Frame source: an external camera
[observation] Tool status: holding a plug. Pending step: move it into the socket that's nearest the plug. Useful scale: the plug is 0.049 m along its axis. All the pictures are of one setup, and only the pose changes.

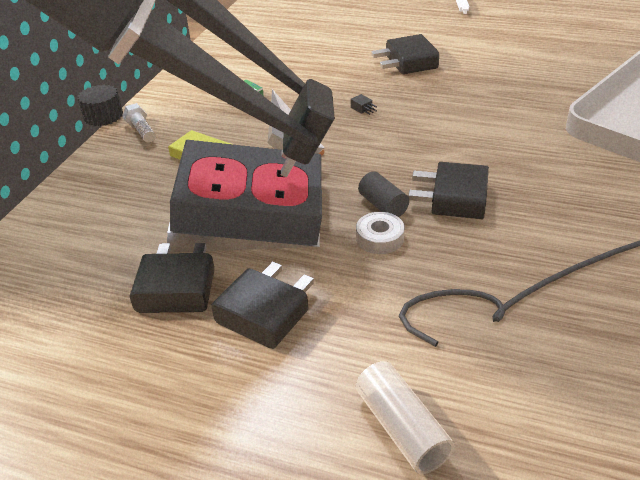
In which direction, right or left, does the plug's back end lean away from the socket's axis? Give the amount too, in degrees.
right, 20 deg
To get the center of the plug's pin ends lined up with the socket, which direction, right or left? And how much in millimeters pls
left, 0.7 mm
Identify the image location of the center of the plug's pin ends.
(283, 164)

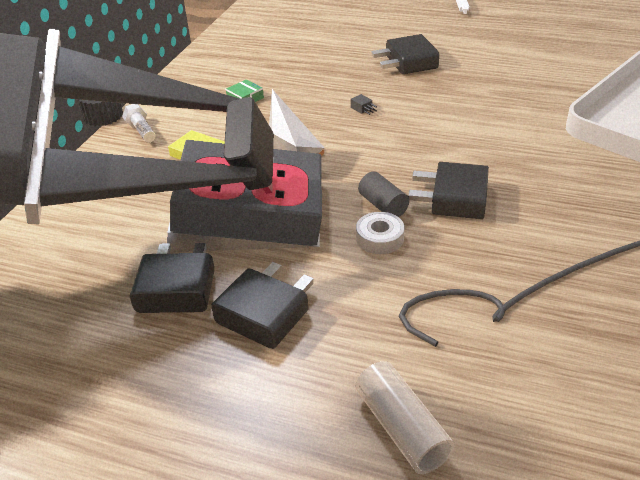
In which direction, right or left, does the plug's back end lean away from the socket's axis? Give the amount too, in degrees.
left, 24 deg
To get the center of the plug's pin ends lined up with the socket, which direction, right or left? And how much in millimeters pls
right, 6.9 mm
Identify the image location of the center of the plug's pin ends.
(270, 174)
